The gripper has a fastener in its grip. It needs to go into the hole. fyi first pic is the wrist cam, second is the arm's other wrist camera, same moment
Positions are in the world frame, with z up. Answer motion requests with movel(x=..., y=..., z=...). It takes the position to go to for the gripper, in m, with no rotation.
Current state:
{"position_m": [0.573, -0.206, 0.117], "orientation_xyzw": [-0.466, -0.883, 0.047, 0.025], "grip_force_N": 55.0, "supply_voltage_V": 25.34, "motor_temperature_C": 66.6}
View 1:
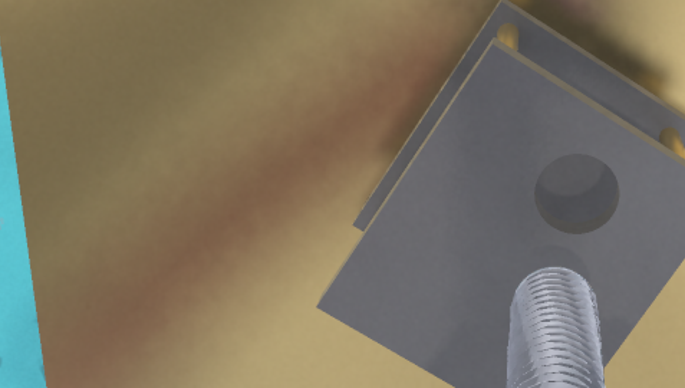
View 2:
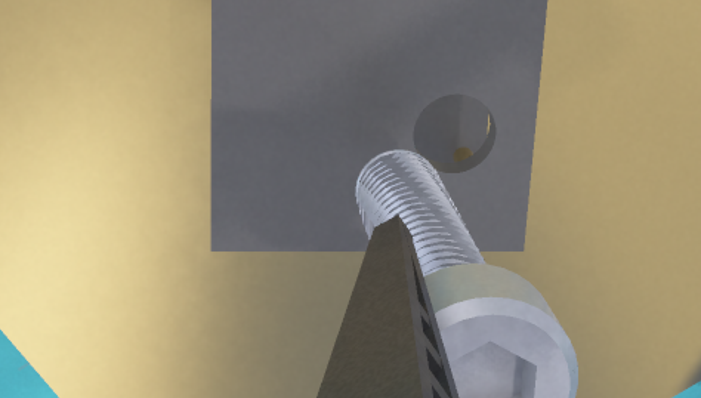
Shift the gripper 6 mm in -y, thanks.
movel(x=0.573, y=-0.212, z=0.117)
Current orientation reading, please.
[-0.466, -0.883, 0.047, 0.025]
